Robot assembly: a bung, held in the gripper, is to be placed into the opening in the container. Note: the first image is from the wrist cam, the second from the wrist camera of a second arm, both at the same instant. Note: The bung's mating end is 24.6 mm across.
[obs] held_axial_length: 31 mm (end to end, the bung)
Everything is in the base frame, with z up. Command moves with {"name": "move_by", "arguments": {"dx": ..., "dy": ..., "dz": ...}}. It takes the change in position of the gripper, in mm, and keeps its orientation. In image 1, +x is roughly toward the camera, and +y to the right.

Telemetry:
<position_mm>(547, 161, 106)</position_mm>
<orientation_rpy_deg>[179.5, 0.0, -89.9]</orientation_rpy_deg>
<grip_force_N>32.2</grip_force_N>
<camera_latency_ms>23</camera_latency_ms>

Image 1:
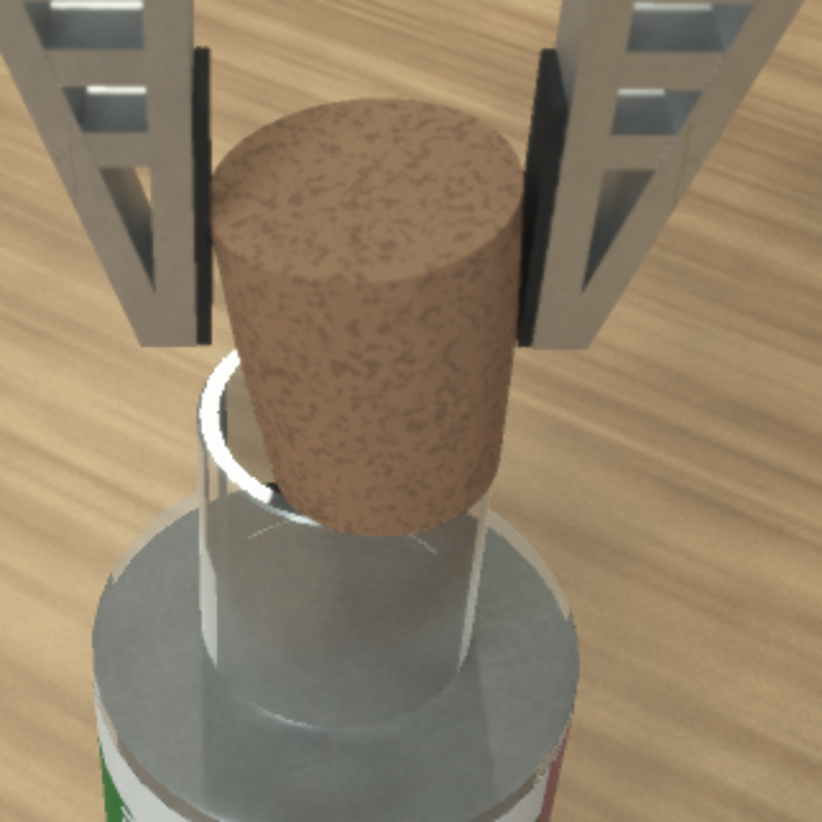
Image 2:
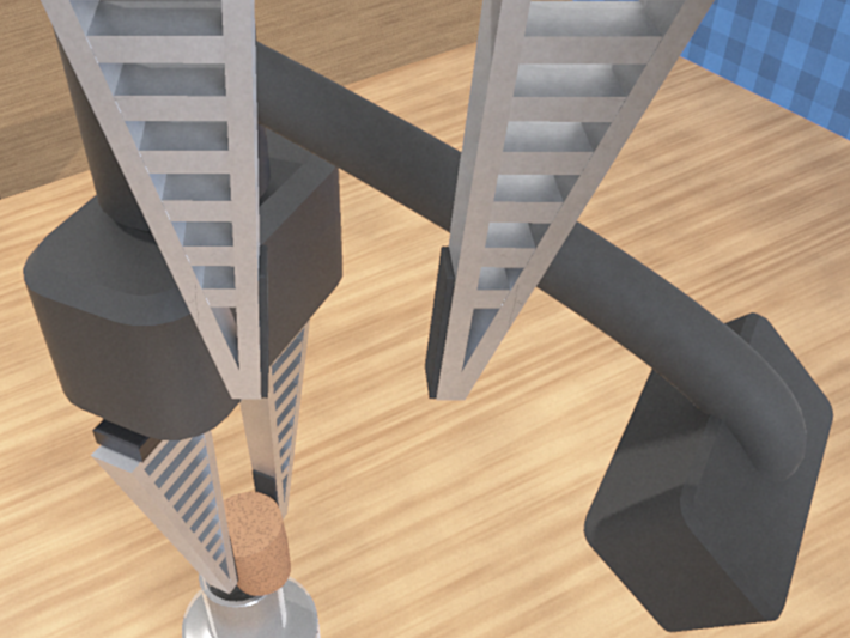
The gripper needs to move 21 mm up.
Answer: {"name": "move_by", "arguments": {"dx": 0, "dy": 0, "dz": 21}}
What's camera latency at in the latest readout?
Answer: 23 ms
